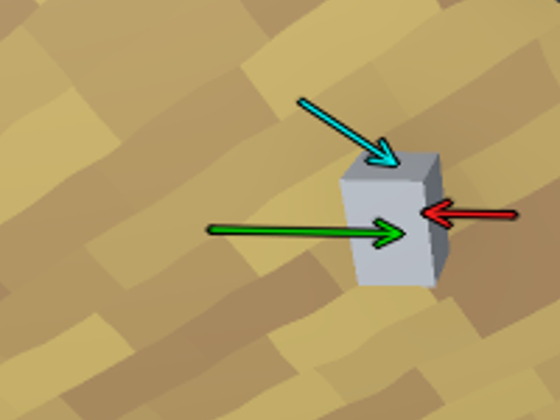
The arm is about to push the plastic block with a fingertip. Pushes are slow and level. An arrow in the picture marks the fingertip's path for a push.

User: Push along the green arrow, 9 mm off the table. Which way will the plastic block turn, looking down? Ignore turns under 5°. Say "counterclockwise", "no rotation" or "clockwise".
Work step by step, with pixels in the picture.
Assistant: The push goes from (210, 229) to (399, 233).
In the picture, it goes mostly right.
The center of mass is at (399, 218). Projected to the push's height, it's at (401, 213).
The push's line passes below the center of mass.
Pushing right, below the center of mass, turns it counterclockwise.
Answer: counterclockwise
